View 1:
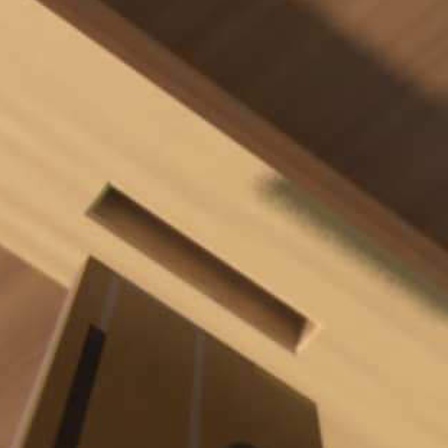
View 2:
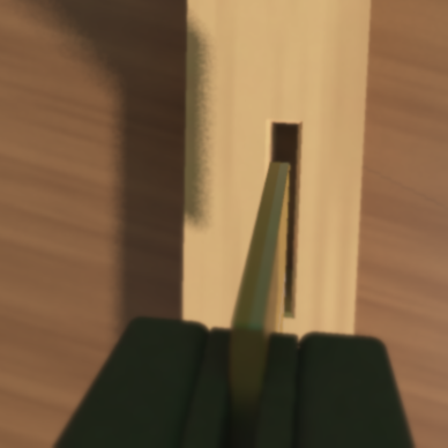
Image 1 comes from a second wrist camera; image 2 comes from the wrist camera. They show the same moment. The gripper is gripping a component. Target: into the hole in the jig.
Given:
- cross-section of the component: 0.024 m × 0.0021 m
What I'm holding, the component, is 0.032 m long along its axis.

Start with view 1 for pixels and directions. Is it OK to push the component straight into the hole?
Yes. It's lined up and straight, so push it straight in.

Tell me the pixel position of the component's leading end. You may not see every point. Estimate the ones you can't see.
[199, 338]

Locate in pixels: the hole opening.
[206, 271]

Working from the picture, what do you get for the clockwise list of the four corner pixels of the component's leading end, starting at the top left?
[90, 253], [316, 401], [301, 417], [76, 271]

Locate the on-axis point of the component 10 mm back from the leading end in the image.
[194, 409]

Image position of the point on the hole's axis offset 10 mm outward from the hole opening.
[203, 324]

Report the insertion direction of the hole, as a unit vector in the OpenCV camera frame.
[0.02, -0.33, 0.95]

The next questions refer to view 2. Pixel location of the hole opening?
[280, 220]

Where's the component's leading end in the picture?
[275, 266]

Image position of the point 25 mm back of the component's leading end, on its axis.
[253, 423]

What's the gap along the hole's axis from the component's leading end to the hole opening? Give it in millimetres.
12.3 mm

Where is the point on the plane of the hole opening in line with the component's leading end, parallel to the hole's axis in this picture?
[282, 222]

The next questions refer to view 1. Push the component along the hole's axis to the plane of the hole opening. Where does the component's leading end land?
[203, 271]
